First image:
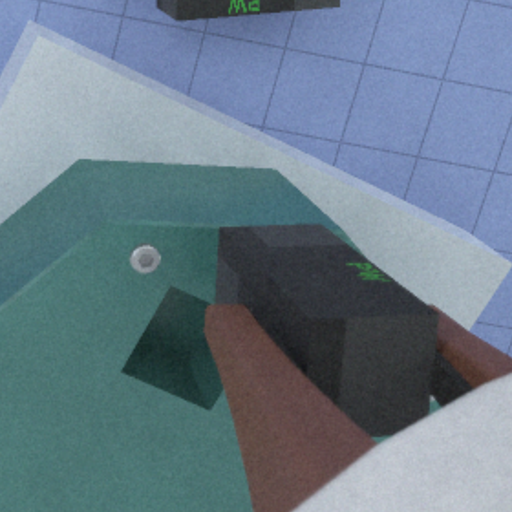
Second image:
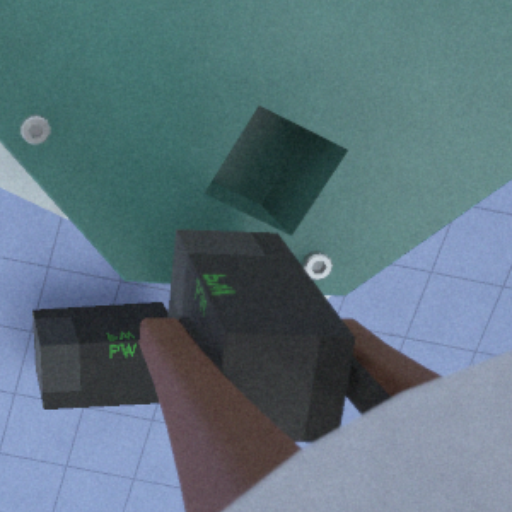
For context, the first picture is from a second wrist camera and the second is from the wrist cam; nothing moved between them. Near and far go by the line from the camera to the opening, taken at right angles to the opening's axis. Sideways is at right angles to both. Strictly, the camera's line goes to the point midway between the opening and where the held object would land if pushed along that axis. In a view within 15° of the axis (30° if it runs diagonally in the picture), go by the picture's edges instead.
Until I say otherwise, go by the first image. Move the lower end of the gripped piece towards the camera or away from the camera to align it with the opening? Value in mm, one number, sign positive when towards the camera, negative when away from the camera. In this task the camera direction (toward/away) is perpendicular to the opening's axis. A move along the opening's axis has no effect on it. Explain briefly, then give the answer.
The first image: tip at (266, 274), opening at (190, 349)
The second image: tip at (221, 275), opening at (275, 171)
Let g be the gap along the axis, d the offset away from the first image's camera, and s the offset to the right in the first image
s ≈ 16.4 mm
In the first image it looks -5.0 mm out along the axis: 0.55 g + 0.83 d - 0.08 s = -5.0
In the second image it looks 5.6 mm out along the axis: 0.48 g - 0.84 d - 0.25 s = 5.6
Solving: g = 5.8 mm, d = -8.3 mm
Answer: -8.3

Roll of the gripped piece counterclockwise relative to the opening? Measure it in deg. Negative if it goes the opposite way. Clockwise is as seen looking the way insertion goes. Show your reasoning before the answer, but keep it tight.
Across its tip, its midline runs from (216, 276) to (316, 272)
Matched to the opening, that would run from (222, 254) to (310, 293)
So it's rolled about 26° counterclockwise
Answer: +26

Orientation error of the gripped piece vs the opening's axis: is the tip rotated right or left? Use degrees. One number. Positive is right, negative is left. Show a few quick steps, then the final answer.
Tip at (266, 274)
30 mm back along its center line: (369, 377)
If it were straight, that would be at (354, 384)
The difference has a component of 16.6 px right
At about 8.41 px/mm, that's 16.6 / 8.41 = 2.0 mm
Its rear end leans asin(2.0 / 30) = 4° that way, so its tip points left
Answer: -4
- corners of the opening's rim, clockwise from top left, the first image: (170, 285), (261, 326), (210, 411), (120, 372)
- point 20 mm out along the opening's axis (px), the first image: (229, 423)
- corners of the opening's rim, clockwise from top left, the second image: (258, 105), (348, 150), (291, 236), (204, 193)
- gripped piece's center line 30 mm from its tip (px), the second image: (282, 388)
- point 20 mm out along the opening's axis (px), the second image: (329, 219)
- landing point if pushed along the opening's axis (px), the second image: (210, 259)
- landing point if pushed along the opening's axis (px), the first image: (254, 258)
